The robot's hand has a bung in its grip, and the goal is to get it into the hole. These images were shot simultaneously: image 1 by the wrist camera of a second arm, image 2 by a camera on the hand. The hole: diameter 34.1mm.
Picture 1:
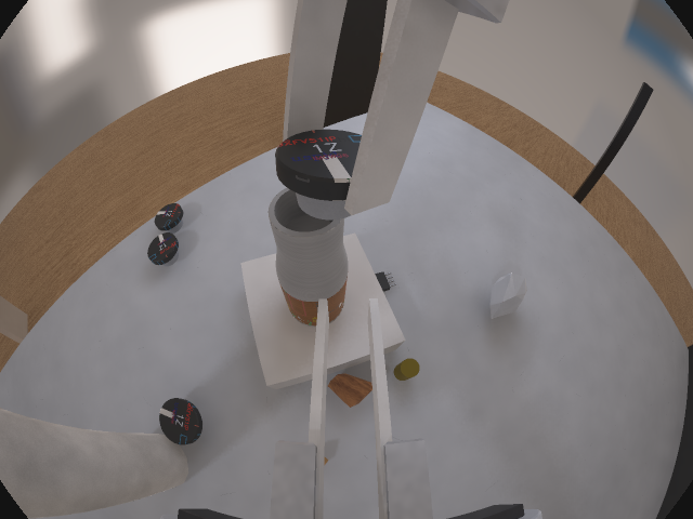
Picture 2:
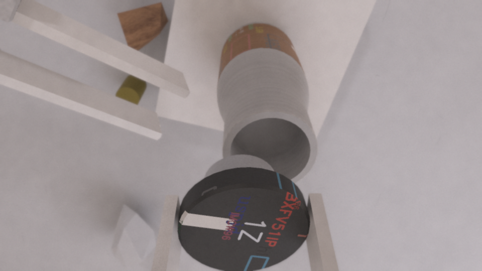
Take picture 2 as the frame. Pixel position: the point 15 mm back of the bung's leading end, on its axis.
[242, 210]
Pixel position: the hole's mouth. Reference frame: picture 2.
[270, 153]
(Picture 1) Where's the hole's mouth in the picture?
[306, 206]
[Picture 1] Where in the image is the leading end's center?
[329, 199]
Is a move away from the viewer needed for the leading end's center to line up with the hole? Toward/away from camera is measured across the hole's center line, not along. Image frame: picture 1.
yes
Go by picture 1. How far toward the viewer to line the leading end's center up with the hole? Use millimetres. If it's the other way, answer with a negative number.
-8
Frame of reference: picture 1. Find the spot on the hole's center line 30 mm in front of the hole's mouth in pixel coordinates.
[302, 159]
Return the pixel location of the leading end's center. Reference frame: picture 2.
[239, 182]
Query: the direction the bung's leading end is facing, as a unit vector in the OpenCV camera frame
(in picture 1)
[-0.10, 0.63, 0.77]
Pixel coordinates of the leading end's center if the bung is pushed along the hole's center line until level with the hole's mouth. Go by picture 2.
[239, 164]
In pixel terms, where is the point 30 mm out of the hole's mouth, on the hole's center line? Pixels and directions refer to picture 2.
[276, 199]
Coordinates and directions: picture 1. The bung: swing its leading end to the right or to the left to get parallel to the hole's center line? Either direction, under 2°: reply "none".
right
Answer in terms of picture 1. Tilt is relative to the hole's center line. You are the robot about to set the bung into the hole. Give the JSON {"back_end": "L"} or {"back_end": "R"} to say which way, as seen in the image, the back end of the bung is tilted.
{"back_end": "R"}
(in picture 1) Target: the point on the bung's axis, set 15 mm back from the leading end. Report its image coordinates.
[331, 171]
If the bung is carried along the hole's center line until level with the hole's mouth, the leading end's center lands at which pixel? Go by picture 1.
[329, 217]
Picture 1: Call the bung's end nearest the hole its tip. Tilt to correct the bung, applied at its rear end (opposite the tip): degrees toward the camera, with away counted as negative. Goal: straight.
6°
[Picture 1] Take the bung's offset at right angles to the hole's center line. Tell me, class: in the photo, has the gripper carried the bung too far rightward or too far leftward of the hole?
It has carried it too far rightward.
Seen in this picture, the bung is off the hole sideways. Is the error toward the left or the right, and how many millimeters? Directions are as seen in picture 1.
Toward the right, 11 mm
